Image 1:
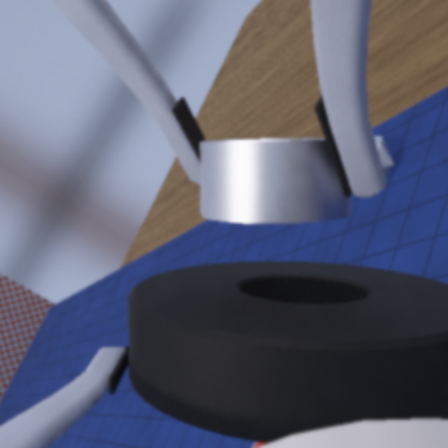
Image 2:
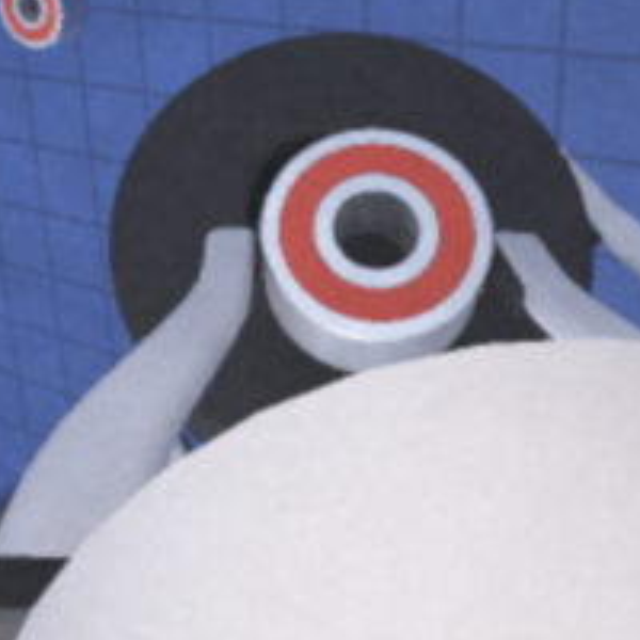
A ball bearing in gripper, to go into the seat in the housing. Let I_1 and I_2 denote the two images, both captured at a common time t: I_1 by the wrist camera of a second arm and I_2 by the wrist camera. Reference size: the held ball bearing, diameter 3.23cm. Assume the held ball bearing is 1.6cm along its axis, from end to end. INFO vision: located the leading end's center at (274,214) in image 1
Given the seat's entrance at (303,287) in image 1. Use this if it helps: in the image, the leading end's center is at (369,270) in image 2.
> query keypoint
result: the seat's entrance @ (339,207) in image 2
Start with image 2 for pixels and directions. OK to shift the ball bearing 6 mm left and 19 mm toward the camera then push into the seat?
No. That move goes the wrong way. Shift the ball bearing 6 mm left and 19 mm away from the camera. Then push it straight in.
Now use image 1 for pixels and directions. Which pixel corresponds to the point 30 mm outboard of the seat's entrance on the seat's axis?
(309,167)
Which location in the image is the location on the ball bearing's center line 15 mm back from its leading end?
(275,143)
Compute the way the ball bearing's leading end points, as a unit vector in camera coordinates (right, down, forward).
[0.02, 0.97, 0.24]
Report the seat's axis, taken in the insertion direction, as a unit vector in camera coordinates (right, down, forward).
[-0.01, 0.97, 0.24]
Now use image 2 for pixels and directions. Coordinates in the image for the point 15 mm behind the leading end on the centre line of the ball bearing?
(375,231)
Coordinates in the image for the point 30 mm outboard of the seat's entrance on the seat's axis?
(349,124)
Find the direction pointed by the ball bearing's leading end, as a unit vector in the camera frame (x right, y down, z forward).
[0.09, 0.46, 0.89]
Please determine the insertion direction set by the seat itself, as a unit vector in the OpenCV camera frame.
[0.07, 0.47, 0.88]
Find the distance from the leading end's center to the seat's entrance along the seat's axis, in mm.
20 mm
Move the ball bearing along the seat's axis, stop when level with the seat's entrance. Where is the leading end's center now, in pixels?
(360,315)
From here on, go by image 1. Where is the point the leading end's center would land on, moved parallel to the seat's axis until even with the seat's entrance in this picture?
(271,304)
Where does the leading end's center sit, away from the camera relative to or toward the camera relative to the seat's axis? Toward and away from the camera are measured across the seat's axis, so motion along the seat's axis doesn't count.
toward
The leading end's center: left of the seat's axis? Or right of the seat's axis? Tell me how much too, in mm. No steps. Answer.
left, 7 mm
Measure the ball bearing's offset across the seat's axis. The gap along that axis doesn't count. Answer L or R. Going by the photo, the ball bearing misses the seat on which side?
L
